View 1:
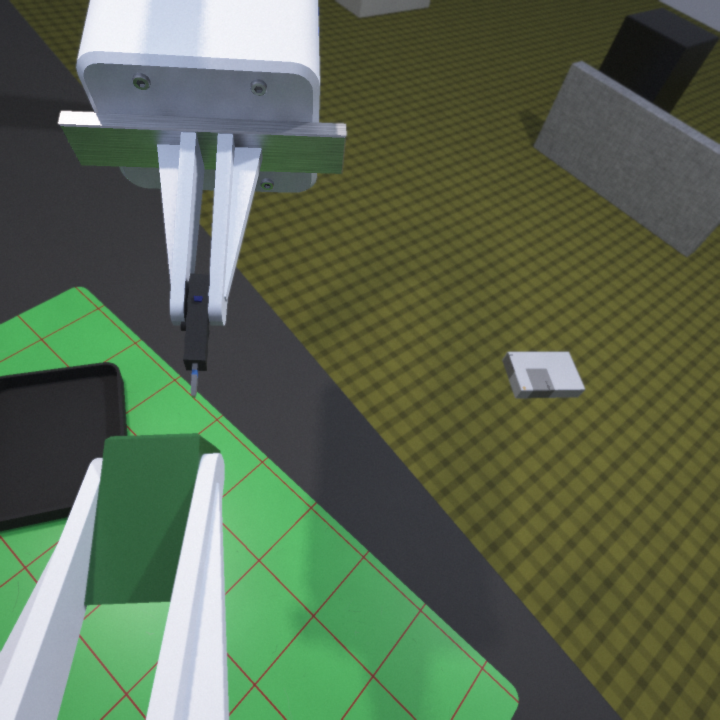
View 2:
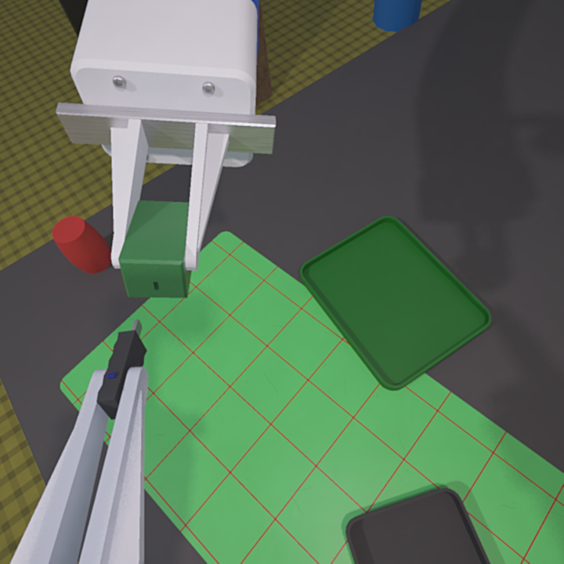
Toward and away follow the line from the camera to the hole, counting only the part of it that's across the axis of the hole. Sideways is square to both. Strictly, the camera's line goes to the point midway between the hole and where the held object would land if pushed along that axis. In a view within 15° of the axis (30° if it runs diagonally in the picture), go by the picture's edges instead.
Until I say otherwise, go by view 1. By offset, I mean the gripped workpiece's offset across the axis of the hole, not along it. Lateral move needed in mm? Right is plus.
-5.3 mm

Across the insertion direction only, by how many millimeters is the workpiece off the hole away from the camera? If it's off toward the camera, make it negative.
+2.5 mm

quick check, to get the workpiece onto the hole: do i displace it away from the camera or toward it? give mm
toward the camera, 2.5 mm

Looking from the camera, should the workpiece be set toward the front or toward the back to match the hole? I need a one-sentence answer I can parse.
It should be set toward the front.

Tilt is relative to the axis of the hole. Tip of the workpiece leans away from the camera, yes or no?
Yes

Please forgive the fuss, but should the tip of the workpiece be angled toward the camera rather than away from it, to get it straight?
Yes
